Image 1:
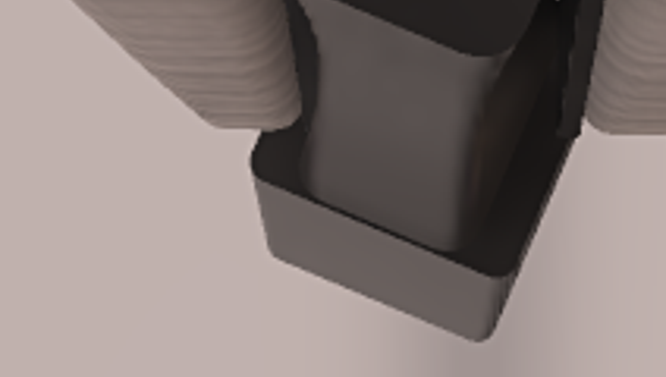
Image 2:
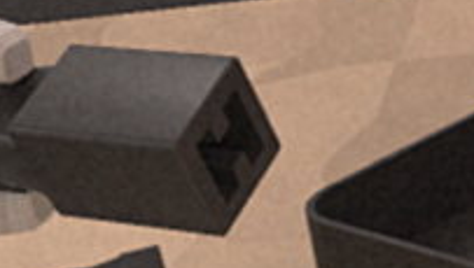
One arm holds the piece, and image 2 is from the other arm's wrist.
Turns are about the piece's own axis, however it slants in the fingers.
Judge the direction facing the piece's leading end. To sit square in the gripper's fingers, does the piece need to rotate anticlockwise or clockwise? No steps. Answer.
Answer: clockwise
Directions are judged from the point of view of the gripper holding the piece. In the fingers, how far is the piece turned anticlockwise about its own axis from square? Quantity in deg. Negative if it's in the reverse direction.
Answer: -22
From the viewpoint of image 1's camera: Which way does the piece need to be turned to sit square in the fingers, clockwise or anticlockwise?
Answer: anticlockwise
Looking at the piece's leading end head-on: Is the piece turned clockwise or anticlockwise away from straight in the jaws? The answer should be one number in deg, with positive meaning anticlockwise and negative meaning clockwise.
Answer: +22
